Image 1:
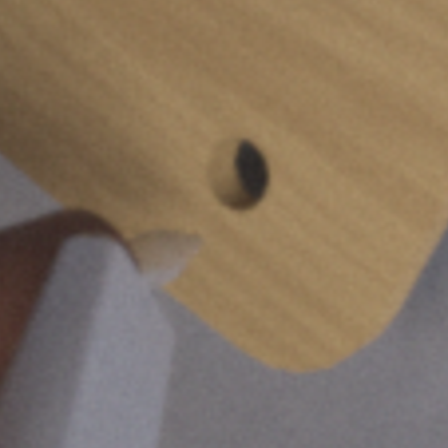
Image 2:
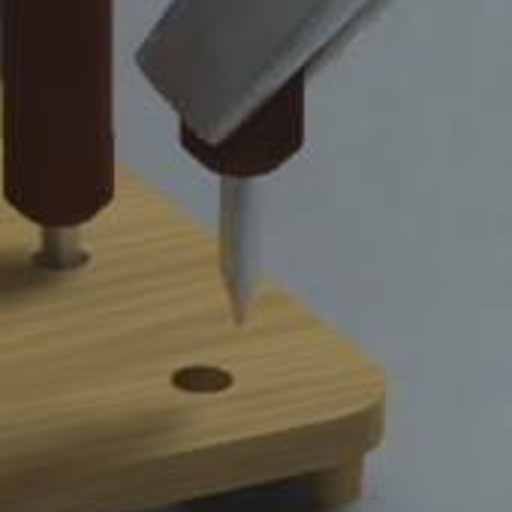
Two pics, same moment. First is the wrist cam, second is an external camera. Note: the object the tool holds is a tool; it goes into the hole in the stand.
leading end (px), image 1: (201, 239)
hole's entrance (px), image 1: (237, 174)
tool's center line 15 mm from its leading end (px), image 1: (96, 281)
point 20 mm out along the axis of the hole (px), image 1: (101, 222)
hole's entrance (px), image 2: (201, 379)
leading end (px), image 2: (240, 325)
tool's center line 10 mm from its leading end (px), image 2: (241, 219)
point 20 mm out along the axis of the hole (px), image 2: (203, 169)
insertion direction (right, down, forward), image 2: [-0.02, 0.84, 0.54]
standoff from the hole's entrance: 0.62 cm
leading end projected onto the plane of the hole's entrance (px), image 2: (239, 389)
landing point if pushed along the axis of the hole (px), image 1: (239, 224)
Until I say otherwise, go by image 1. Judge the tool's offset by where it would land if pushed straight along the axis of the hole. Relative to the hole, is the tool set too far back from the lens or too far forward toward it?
Too far back from the lens, 1.3 mm.
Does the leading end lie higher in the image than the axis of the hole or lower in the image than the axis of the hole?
lower
